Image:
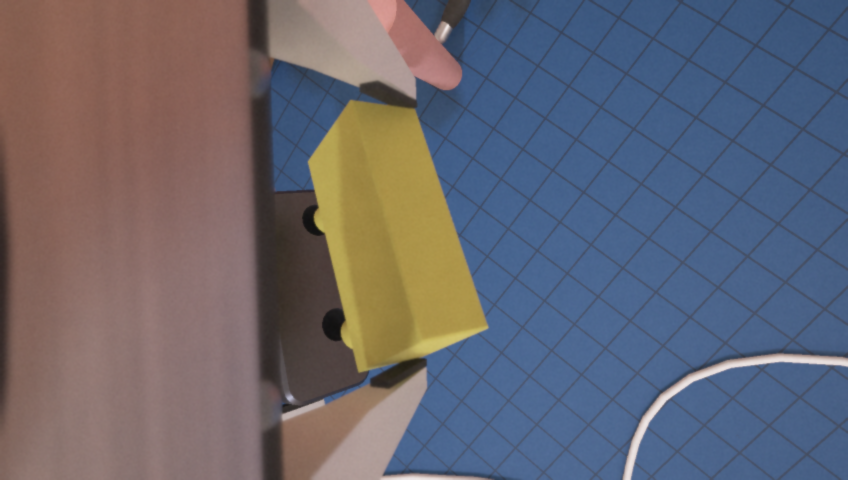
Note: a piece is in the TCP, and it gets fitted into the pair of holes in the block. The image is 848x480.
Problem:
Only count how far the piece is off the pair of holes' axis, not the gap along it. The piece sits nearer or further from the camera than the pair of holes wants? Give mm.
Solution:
Nearer, 5.7 mm.
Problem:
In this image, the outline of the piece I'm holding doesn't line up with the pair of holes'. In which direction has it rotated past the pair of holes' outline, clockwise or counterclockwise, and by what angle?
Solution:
Clockwise, 4°.
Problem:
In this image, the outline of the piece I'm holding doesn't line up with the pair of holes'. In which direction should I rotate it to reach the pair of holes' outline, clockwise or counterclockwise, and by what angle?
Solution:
Counterclockwise, 4°.
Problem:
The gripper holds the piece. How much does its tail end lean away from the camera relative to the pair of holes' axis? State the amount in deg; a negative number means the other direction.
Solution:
0
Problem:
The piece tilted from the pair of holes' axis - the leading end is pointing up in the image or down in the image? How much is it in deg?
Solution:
down, 14 degrees
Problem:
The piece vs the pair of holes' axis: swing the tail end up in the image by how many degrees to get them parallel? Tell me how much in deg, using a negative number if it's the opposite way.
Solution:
-14
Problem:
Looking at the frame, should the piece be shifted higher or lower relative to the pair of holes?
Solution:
Higher
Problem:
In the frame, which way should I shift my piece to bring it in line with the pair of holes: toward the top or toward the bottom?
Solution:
top
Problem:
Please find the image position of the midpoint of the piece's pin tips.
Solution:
x=341, y=275
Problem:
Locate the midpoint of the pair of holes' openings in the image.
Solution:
x=326, y=271
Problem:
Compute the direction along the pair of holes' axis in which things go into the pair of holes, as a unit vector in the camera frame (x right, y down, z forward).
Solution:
[-0.61, 0.21, 0.76]
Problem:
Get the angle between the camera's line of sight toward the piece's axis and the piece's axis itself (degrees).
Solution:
32 degrees
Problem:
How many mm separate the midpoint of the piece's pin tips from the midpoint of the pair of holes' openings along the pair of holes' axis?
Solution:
17.5 mm
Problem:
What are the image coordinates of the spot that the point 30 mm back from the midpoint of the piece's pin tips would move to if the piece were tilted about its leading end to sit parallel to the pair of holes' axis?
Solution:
x=408, y=256
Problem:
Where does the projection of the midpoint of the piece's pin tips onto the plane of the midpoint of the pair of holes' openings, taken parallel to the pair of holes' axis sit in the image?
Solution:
x=311, y=283
